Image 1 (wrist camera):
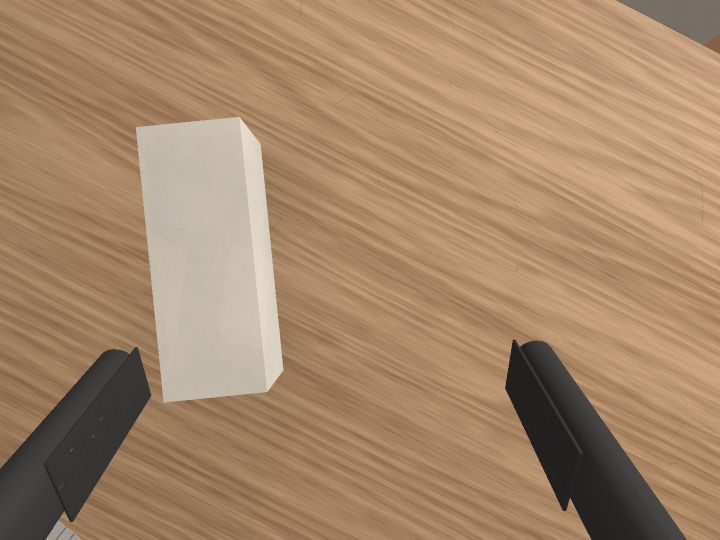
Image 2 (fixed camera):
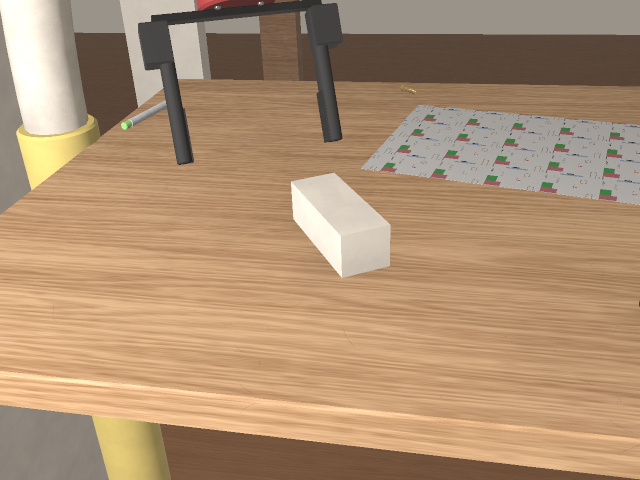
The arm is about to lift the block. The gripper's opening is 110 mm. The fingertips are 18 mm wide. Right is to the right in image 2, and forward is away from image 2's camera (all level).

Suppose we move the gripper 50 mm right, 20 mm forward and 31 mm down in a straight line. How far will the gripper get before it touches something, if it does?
All the way
